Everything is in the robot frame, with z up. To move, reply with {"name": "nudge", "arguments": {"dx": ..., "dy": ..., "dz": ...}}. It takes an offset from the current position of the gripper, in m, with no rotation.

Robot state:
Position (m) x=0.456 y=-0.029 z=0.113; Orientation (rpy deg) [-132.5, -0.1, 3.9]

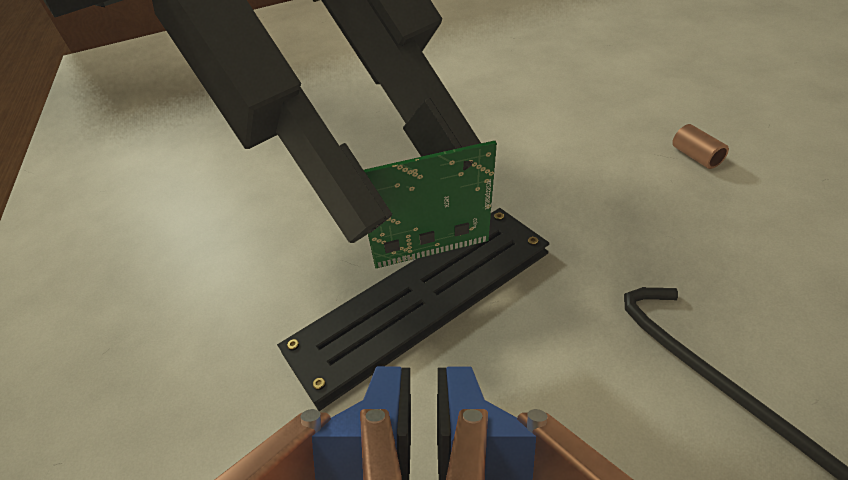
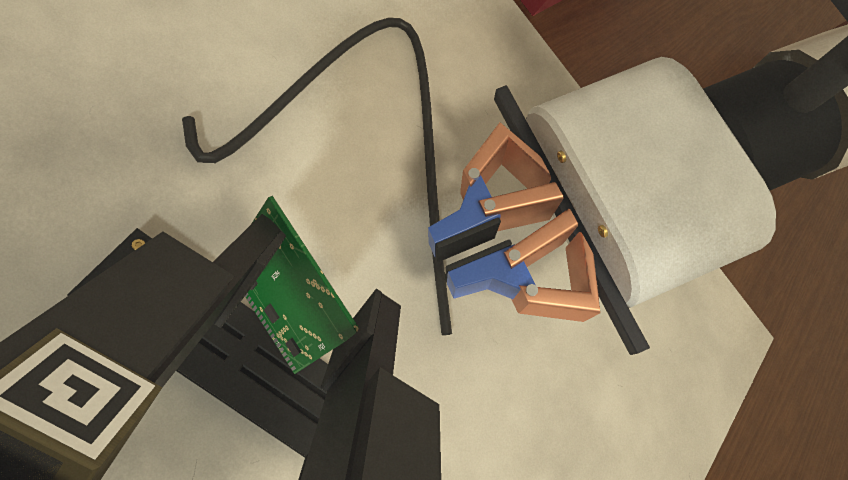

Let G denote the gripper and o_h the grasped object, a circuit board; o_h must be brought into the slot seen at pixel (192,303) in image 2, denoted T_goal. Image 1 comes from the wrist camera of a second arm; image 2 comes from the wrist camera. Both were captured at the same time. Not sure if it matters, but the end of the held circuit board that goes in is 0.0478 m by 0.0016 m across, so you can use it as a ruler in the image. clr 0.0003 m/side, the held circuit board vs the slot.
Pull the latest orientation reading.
[-132.5, -0.1, 3.9]
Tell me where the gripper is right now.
x=0.456 y=-0.029 z=0.113
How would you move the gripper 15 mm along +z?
{"name": "nudge", "arguments": {"dx": 0.000, "dy": 0.000, "dz": 0.015}}
